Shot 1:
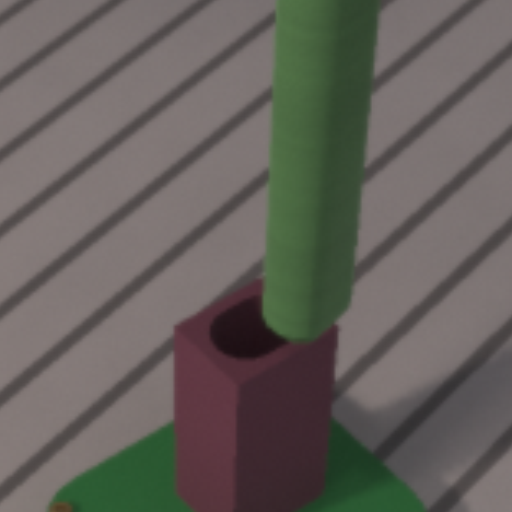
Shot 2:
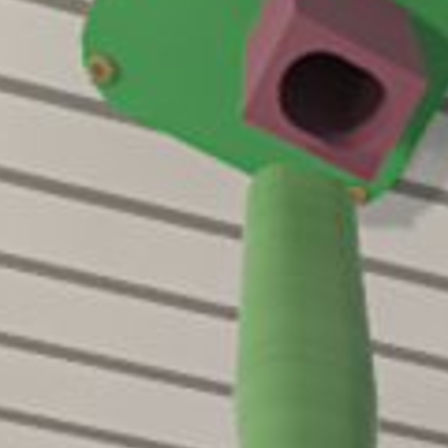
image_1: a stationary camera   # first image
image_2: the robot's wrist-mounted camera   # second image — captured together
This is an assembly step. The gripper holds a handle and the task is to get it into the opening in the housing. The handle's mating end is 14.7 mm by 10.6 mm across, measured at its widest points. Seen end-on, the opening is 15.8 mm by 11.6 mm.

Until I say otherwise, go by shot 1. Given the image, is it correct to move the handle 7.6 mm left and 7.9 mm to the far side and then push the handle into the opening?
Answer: Not yet. Turn the handle 11° clockwise, as seen from its tail end. Then make that move, and guide it straight in.
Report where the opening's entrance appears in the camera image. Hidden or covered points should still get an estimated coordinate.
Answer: (256, 326)
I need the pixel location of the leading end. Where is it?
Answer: (305, 323)
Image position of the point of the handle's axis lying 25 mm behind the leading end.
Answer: (314, 197)
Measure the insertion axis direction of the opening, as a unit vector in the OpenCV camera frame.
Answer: [0.03, 0.59, 0.81]
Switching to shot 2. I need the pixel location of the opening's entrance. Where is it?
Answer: (333, 100)
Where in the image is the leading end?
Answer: (300, 194)
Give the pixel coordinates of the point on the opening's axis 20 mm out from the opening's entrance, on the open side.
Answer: (338, 149)
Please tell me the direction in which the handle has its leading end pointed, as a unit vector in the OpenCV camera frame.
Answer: [-0.03, -0.53, 0.85]
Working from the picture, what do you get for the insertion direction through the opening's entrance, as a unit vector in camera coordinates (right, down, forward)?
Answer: [-0.03, -0.53, 0.85]
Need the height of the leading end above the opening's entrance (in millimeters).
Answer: 9.3
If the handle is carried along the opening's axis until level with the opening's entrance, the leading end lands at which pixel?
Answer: (299, 171)
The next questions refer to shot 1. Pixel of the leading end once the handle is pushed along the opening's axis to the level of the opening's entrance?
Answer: (302, 365)
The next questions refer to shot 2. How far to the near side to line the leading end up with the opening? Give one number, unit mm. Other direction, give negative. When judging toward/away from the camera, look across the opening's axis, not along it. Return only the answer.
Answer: 9.6
